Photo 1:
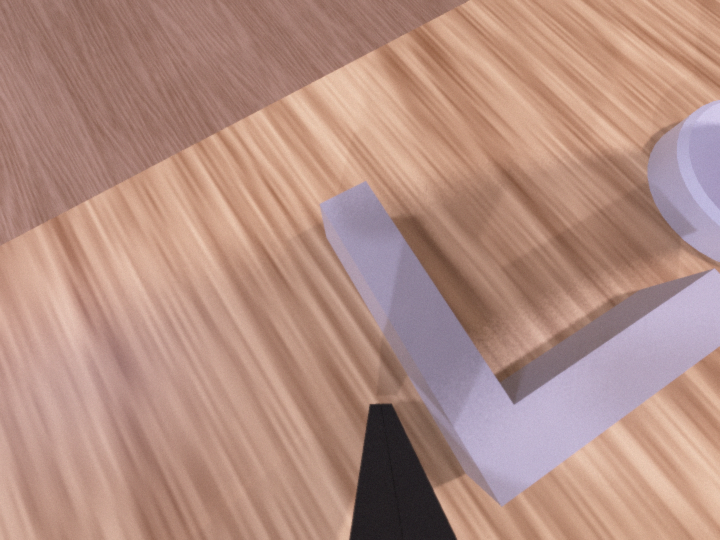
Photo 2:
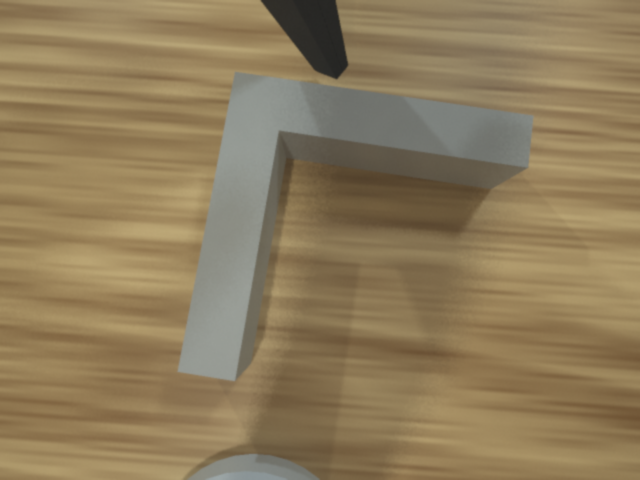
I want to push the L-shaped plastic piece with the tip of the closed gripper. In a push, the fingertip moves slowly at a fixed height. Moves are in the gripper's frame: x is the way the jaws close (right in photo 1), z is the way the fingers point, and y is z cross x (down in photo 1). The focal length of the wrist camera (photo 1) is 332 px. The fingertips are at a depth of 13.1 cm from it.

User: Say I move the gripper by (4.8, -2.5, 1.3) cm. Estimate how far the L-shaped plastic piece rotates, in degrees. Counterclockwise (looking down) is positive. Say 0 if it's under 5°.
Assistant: 0
